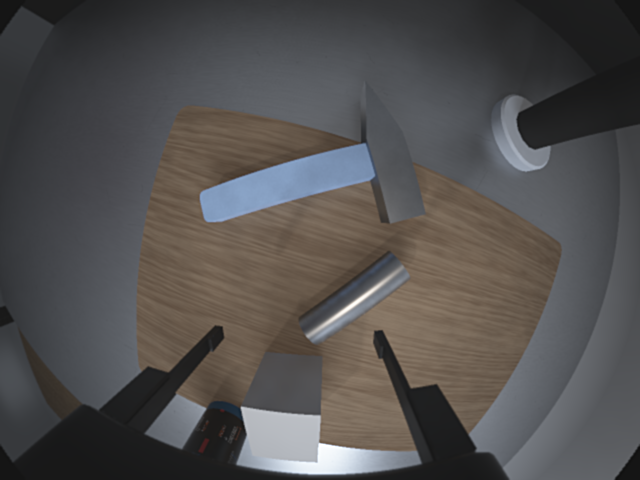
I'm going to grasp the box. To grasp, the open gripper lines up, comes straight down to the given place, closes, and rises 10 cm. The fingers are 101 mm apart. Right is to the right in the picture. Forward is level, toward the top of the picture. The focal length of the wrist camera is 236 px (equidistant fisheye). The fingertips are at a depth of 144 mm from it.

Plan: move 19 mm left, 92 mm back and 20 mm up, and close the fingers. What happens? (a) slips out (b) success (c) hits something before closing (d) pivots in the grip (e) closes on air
e

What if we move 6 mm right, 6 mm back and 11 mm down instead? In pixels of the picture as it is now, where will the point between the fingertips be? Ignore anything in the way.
(306, 338)

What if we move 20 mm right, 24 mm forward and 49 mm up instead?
(326, 344)
